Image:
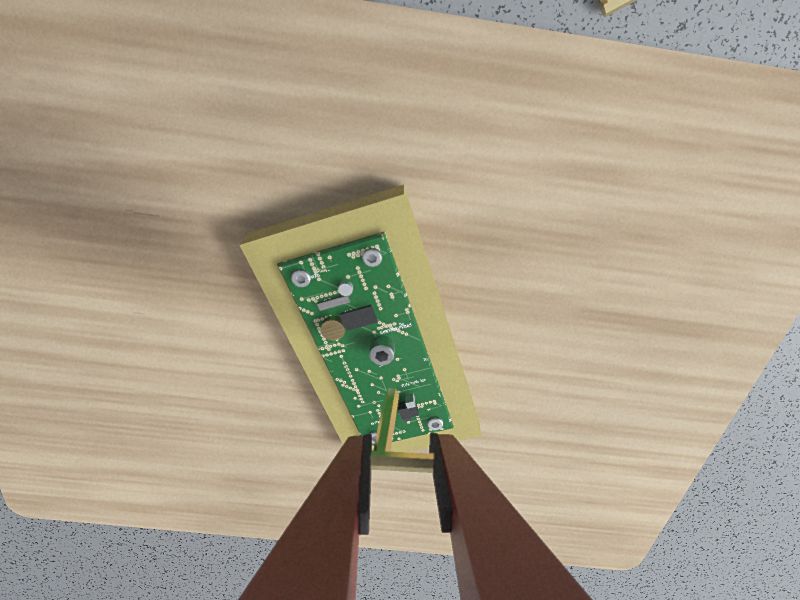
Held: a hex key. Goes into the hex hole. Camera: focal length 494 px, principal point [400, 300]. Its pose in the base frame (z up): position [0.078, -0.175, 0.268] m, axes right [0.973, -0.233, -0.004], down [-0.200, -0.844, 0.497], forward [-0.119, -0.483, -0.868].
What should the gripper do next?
Tilt the hex key's back end 4.1° right and 14.5° farther from the camera, pivoting on its tip. Twist it 18.2° counterclockwise, as seen from its back end. Shift the hex key 3.5 mm left and 2.2 mm closer to the camera. Then push it straight in.
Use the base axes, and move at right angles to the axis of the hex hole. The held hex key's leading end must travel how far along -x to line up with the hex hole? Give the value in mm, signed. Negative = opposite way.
2.7
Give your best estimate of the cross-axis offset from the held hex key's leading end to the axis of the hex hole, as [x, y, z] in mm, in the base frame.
[-2.7, 3.1, 0.0]
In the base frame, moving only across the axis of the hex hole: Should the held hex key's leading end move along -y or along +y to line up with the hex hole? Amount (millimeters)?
+y, 3.1 mm
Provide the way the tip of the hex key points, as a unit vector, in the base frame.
[0.00, -0.26, -0.97]
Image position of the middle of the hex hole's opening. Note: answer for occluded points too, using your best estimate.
[381, 356]
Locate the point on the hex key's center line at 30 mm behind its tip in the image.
[381, 453]
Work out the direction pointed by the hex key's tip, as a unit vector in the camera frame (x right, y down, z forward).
[0.06, -0.26, 0.96]
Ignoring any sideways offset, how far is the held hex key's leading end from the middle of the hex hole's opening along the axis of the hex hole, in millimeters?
14.5 mm
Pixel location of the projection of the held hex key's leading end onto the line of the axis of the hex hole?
[380, 387]
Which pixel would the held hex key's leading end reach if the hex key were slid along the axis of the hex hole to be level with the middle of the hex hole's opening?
[392, 362]
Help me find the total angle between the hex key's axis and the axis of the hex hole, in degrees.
15.0°
